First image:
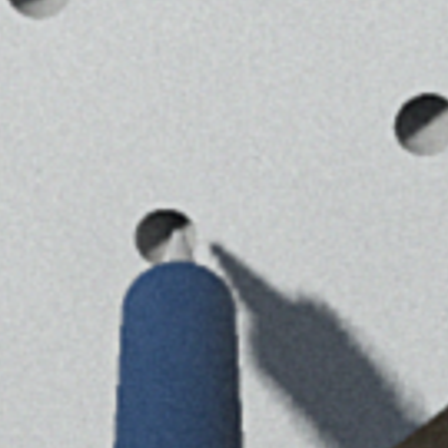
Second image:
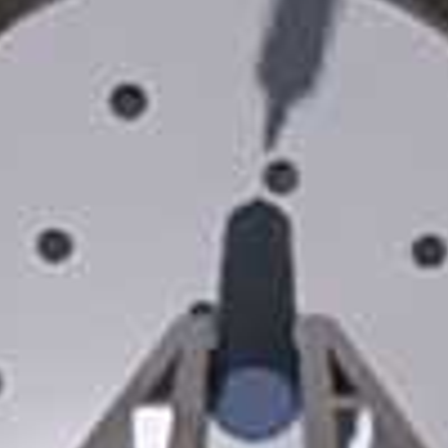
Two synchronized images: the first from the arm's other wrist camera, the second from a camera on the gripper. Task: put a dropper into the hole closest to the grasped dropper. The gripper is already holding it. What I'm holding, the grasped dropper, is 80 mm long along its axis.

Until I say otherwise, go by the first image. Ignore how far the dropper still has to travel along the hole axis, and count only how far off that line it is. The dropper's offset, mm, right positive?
1.4 mm

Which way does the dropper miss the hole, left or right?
right

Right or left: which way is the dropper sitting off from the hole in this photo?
right

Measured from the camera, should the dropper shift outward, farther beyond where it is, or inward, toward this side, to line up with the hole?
Outward
